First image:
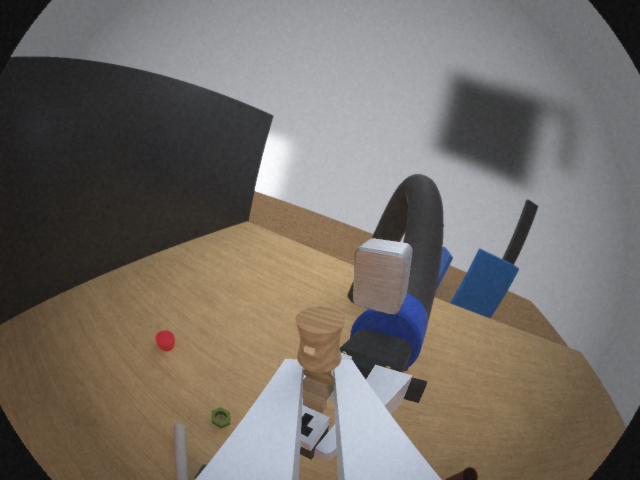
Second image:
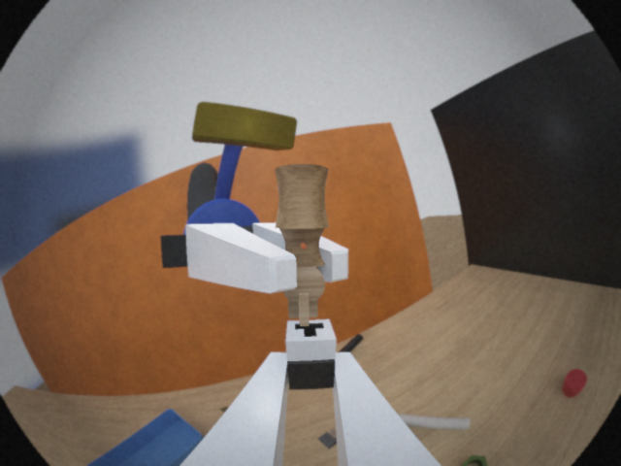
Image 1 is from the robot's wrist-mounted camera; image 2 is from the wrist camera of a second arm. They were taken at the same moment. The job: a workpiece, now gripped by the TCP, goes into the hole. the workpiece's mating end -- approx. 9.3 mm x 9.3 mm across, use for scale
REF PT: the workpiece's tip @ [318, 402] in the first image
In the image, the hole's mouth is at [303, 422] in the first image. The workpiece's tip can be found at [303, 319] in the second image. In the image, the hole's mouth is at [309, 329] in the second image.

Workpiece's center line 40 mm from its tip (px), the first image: [319, 333]
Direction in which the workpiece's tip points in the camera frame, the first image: [-0.02, 0.97, 0.23]
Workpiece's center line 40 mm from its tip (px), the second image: [301, 189]
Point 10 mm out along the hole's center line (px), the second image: [309, 304]
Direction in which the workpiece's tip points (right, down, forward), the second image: [0.01, 1.00, 0.07]
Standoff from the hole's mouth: 8 mm
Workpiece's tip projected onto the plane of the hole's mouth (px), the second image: [304, 341]
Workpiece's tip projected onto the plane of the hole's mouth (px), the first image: [318, 411]
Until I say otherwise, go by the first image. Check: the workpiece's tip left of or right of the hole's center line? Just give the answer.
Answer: Right
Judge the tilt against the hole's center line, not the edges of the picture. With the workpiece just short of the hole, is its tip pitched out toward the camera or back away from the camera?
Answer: Out toward the camera
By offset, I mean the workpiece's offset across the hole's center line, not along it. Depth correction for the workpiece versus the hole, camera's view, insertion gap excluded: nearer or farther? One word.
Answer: nearer
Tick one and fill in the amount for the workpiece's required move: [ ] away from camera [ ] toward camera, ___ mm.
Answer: Toward camera, 6 mm
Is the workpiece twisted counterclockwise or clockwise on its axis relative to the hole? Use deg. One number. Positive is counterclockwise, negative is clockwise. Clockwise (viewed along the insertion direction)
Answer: 2
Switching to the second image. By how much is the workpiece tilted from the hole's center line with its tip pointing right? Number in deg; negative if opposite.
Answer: 0
